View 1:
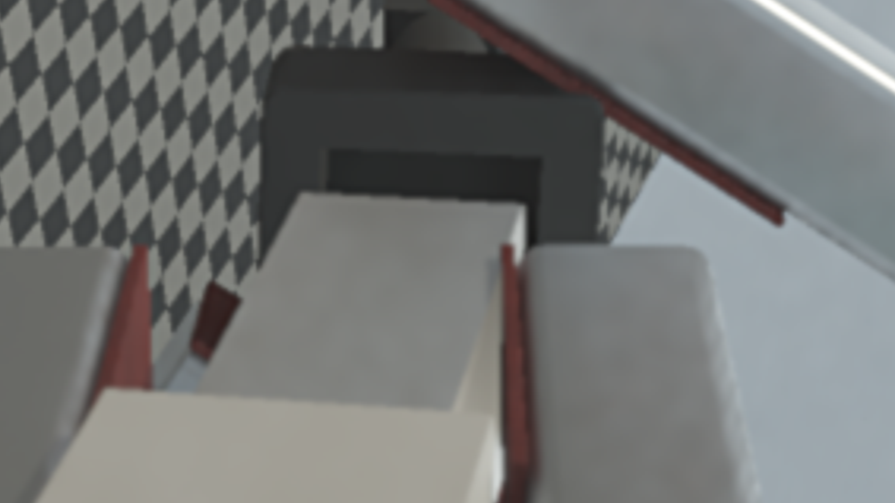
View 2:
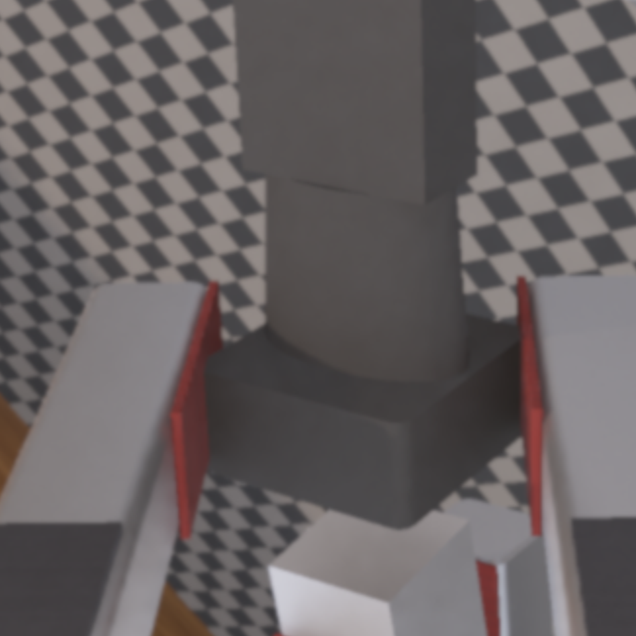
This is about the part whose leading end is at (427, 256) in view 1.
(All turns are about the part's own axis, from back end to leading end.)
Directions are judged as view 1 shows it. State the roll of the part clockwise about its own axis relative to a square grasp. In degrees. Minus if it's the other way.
-31

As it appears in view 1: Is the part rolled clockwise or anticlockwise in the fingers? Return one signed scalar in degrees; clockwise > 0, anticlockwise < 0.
-31
